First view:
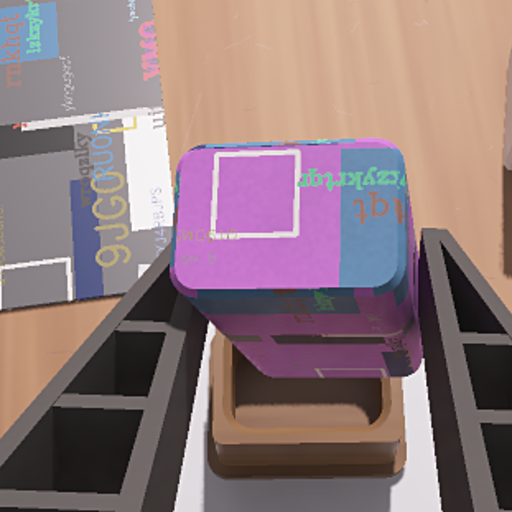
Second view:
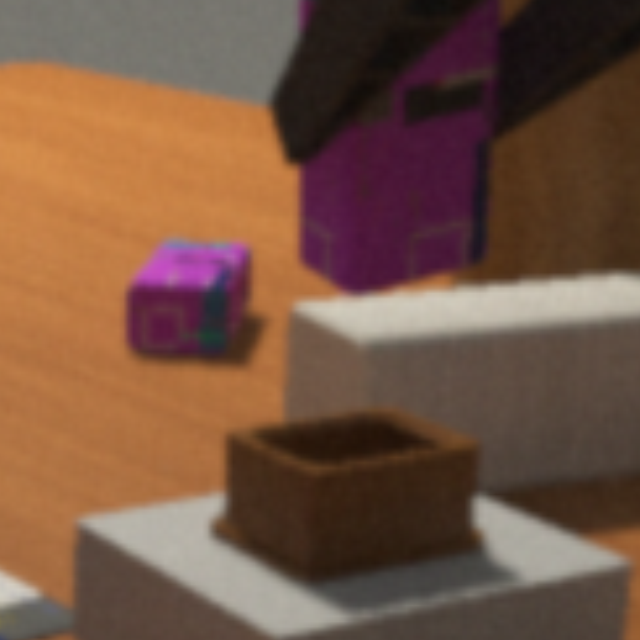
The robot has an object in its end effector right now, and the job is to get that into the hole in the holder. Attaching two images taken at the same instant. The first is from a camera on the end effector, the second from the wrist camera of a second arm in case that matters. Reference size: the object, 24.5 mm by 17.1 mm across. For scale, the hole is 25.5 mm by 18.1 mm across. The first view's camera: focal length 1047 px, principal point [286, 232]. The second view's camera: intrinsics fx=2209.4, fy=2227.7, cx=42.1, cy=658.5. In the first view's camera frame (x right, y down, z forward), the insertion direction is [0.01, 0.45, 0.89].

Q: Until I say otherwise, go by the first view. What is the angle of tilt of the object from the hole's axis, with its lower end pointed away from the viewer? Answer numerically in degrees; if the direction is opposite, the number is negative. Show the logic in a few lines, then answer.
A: Lower end at [338, 320]
30 mm back along its center line: [310, 263]
If it were straight, that would be at [347, 227]
The difference has a component of 35.9 px toward the viewer
At about 7.5 px/mm, that's 35.9 / 7.5 = 4.8 mm
Its tail end leans asin(4.8 / 30) = 9° that way, so its lower end points away from the viewer
Final answer: +9
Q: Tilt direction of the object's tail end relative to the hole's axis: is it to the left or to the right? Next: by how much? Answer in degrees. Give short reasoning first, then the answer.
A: Lower end at [338, 320]
30 mm back along its center line: [310, 263]
If it were straight, that would be at [347, 227]
The difference has a component of 34.7 px to the left
At about 8.32 px/mm, that's 34.7 / 8.32 = 4.2 mm
Its tail end leans asin(4.2 / 30) = 8° that way, so its lower end points to the right
Final answer: 8 degrees left
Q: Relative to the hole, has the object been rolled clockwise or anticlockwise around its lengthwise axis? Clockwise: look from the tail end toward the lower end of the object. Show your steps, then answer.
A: Across its lower end, its midline runs from [261, 321] to [417, 319]
Matched to the hole, that would run from [261, 325] to [417, 315]
So it's rolled about 3° clockwise
Final answer: clockwise
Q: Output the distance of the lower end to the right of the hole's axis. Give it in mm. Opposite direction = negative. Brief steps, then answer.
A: Lower end at [338, 320], hole at [306, 373]
Gap along the axis ≈ 26.3 mm
Pushed straight in, it lands at [333, 378]
Its miss has a component of 27.6 px to the right
Scale that way ≈ 5.91 px/mm
Offset = 27.6 / 5.91 = 4.7 mm
Final answer: +4.7
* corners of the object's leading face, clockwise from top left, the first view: [263, 270], [417, 267], [418, 373], [259, 373]
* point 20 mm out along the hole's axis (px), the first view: [307, 329]
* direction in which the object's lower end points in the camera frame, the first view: [0.16, 0.30, 0.94]
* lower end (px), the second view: [392, 261]
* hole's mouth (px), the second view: [352, 437]
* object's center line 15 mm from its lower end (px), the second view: [395, 164]
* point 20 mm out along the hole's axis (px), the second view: [360, 306]
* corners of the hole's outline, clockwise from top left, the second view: [248, 433], [384, 411], [457, 441], [317, 465]
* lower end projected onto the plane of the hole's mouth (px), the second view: [381, 435]
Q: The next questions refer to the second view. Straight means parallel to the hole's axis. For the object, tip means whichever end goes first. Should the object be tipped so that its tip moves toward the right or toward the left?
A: Its tip should move toward the left.
